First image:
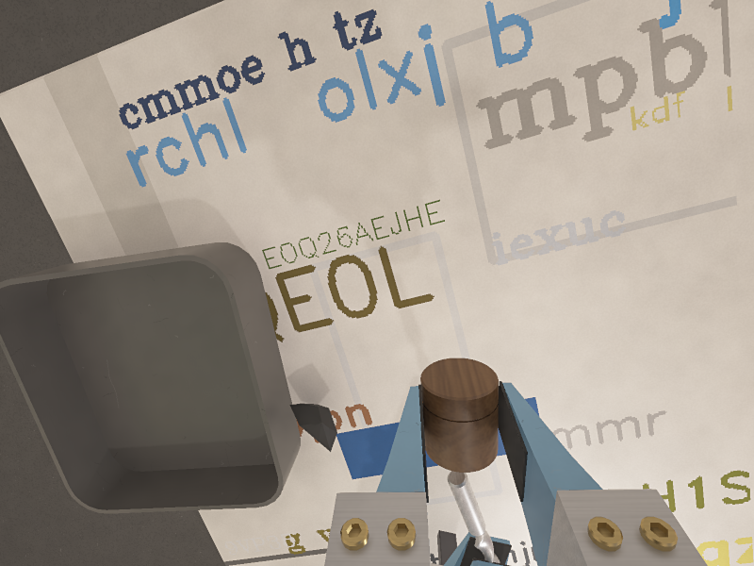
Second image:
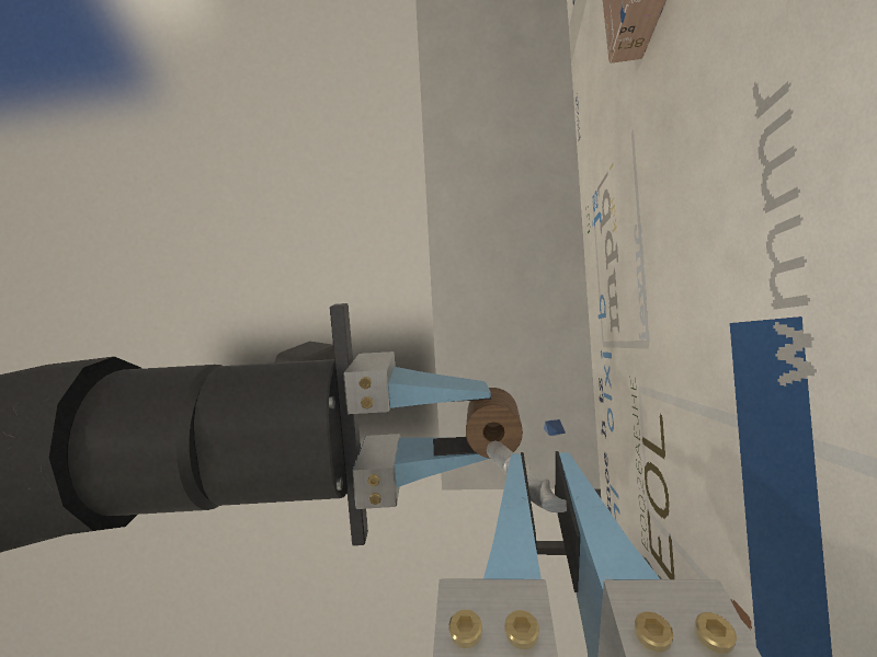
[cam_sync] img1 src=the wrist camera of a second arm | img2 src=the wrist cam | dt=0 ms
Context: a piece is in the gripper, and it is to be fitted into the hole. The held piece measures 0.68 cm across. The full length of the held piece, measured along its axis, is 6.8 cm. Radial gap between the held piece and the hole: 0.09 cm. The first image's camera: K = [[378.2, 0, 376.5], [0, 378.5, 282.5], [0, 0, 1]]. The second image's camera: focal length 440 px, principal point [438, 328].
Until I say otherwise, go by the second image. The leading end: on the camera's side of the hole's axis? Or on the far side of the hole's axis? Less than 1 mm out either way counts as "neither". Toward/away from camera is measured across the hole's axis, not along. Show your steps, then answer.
The second image: leading end at [495, 449], hole at [494, 432]
The first image: leading end at [456, 476], hole at [460, 445]
Let g be the gap along the axis, d the offset away from the second image's camera, and s the offset to the right in the second image
s ≈ 0.0 mm
In the second image it looks 6.2 mm out along the axis: 0.38 g + 0.92 d = 6.2
In the first image it looks 9.6 mm out along the axis: 0.75 g + 0.06 d - 0.66 s = 9.6
Solving: g = 12.7 mm, d = 1.5 mm
=> far side
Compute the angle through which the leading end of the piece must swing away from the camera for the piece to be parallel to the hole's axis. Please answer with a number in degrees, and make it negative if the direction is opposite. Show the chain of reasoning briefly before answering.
Leading end at [495, 449]
50 mm back along its center line: [533, 484]
If it were straight, that would be at [500, 531]
The difference has a component of 40.7 px towards the camera
At about 3.52 px/mm, that's 40.7 / 3.52 = 11.6 mm
Its back end leans asin(11.6 / 50) = 13° that way, so its leading end points away from the camera
=> -13
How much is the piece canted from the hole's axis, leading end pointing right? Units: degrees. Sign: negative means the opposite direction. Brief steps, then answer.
Leading end at [495, 449]
50 mm back along its center line: [533, 484]
If it were straight, that would be at [500, 531]
The difference has a component of 36.6 px right
At about 3.85 px/mm, that's 36.6 / 3.85 = 9.5 mm
Its back end leans asin(9.5 / 50) = 11° that way, so its leading end points left
=> -11
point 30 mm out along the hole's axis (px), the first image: [462, 516]
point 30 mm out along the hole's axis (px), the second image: [496, 467]
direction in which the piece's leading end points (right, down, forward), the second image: [-0.08, 0.09, 0.99]
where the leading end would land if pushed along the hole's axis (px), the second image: [494, 436]
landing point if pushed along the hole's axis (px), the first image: [455, 445]
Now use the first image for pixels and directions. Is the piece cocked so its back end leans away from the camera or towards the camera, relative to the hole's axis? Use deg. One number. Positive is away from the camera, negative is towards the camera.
+12
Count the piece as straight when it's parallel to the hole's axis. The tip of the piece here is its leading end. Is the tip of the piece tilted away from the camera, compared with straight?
No
